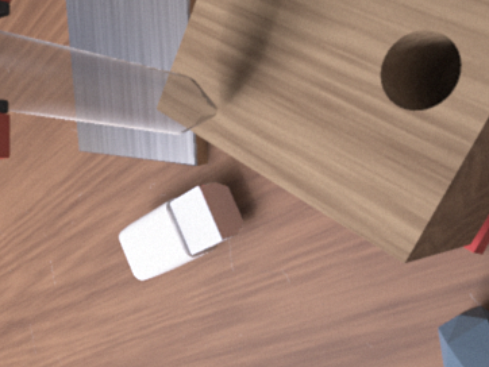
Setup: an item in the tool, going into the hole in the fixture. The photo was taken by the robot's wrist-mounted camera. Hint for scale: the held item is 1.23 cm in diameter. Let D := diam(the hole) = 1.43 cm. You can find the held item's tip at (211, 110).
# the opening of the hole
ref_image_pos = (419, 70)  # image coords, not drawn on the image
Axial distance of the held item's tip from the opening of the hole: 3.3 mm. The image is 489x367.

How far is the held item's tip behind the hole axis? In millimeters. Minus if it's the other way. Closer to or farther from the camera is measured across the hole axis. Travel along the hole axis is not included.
41.7

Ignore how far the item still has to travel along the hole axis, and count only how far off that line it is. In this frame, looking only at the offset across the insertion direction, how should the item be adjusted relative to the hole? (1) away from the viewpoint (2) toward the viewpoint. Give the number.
2

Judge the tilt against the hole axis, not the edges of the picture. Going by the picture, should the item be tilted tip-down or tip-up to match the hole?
tip-up

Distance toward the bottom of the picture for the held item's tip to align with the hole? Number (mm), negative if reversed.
-14.0

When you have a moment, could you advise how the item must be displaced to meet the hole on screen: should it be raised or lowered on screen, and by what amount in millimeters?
Raised, 14.0 mm

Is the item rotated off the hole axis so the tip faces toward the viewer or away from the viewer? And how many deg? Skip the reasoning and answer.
toward, 1 deg
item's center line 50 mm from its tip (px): (25, 75)
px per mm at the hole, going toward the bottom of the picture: 5.8
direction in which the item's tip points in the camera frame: [0.69, 0.01, 0.73]
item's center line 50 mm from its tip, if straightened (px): (26, 92)
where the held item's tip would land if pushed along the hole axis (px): (220, 111)
